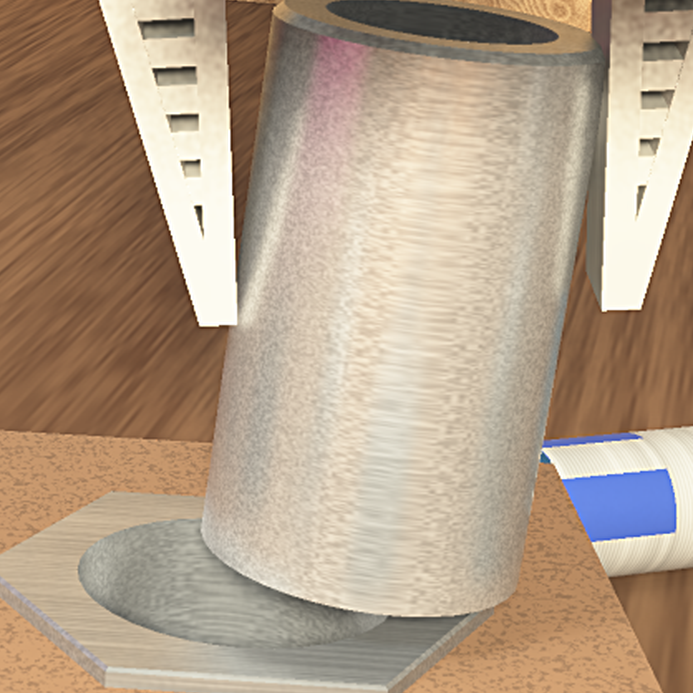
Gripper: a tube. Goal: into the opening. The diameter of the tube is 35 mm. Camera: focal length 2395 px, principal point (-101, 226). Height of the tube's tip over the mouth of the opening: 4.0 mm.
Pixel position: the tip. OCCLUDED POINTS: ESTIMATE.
(358, 550)
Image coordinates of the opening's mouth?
(236, 579)
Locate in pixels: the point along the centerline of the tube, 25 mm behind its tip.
(391, 336)
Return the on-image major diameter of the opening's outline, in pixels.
319 px
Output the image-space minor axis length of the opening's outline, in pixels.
127 px
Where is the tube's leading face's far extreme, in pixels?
(358, 496)
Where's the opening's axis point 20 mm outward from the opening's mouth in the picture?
(248, 410)
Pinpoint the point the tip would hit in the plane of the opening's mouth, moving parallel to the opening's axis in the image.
(355, 583)
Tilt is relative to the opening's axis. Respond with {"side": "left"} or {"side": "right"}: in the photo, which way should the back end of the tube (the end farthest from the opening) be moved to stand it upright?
{"side": "left"}
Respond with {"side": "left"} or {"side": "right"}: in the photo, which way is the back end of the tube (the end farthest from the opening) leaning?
{"side": "right"}
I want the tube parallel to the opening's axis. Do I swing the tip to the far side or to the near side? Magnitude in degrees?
far side, 1°
